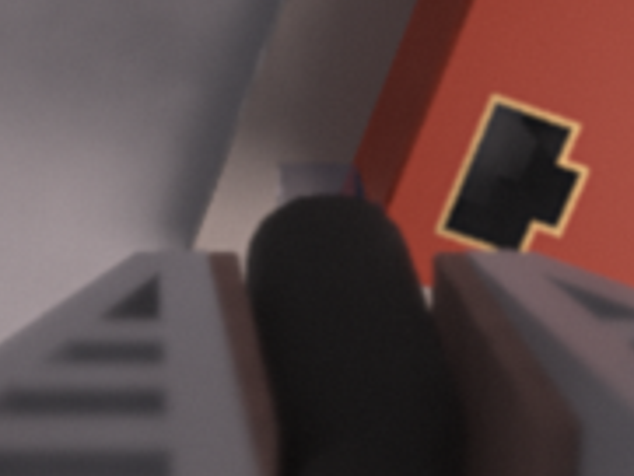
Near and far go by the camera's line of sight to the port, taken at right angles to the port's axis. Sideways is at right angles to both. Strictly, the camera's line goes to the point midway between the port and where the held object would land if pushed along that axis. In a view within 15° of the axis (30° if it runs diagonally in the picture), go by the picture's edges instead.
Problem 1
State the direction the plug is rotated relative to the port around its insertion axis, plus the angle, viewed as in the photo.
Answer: counterclockwise, 19°
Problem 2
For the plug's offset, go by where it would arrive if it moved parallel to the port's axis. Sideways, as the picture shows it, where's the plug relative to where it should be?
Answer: Too far left
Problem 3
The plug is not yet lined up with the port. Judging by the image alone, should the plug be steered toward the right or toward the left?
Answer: Toward the right
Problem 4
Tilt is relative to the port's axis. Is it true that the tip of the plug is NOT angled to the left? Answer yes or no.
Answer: yes
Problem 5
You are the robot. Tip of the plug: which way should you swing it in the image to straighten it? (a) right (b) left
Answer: b
